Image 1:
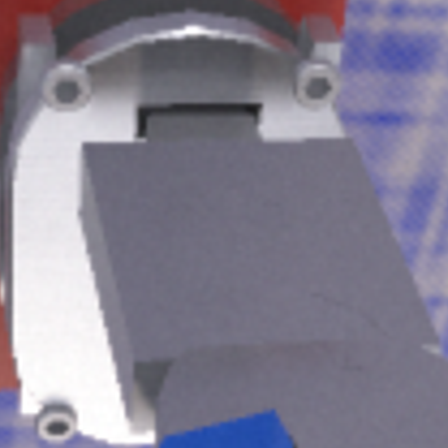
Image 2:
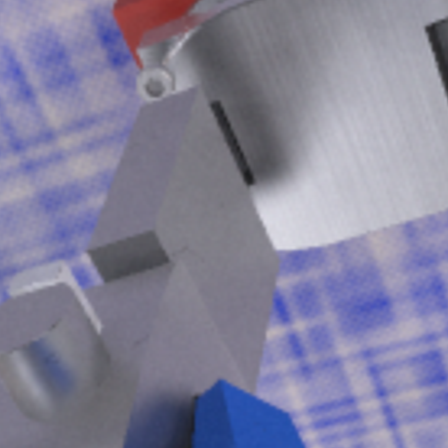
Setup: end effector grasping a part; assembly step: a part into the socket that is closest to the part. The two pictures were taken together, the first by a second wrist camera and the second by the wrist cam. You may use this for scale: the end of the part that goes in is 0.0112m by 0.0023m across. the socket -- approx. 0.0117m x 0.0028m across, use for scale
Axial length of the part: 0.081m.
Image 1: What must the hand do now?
It's lined up and straight, so guide it straight in.
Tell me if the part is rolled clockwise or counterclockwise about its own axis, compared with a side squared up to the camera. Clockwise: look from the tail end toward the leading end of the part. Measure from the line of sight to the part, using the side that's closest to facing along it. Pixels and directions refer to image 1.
Clockwise
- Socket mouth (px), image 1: [198, 122]
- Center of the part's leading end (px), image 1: [198, 124]
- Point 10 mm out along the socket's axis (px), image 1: [217, 179]
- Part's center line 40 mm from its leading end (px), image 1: [283, 383]
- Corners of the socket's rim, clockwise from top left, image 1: [142, 110], [255, 109], [252, 133], [141, 135]
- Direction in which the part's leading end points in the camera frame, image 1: [-0.22, -0.75, 0.63]
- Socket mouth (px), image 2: [224, 147]
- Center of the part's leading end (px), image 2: [223, 150]
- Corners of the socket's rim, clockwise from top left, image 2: [197, 113], [216, 106], [250, 180], [231, 186]
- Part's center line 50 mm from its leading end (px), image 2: [158, 388]
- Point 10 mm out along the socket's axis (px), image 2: [213, 187]
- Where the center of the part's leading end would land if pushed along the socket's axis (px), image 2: [223, 148]
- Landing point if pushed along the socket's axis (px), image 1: [197, 121]
